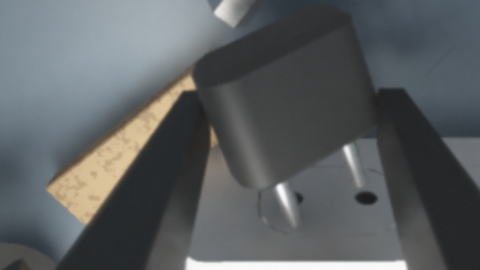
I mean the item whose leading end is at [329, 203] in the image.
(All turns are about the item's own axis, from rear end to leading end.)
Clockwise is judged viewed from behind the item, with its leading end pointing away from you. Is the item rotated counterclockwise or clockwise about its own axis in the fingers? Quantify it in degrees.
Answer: counterclockwise, 27°
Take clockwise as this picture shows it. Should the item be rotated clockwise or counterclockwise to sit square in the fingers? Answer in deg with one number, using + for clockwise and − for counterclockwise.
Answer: 27
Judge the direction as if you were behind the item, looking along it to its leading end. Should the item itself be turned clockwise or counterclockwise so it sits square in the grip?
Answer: clockwise
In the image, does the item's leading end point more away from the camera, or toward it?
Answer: away
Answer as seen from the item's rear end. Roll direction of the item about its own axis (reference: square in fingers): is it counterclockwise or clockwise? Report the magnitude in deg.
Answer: counterclockwise, 27°
